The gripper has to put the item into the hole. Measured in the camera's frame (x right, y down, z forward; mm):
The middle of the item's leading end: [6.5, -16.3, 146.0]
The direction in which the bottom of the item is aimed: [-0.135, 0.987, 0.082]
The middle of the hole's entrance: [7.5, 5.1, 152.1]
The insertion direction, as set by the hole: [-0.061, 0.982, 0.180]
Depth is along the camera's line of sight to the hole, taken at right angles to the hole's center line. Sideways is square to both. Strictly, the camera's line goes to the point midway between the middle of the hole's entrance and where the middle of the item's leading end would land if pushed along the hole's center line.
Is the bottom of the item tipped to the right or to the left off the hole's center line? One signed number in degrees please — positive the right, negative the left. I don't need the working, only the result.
-4
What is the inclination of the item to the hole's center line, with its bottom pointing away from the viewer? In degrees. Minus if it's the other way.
-6
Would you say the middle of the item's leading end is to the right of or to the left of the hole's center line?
Left
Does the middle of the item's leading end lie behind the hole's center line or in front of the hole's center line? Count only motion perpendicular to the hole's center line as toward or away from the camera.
In front
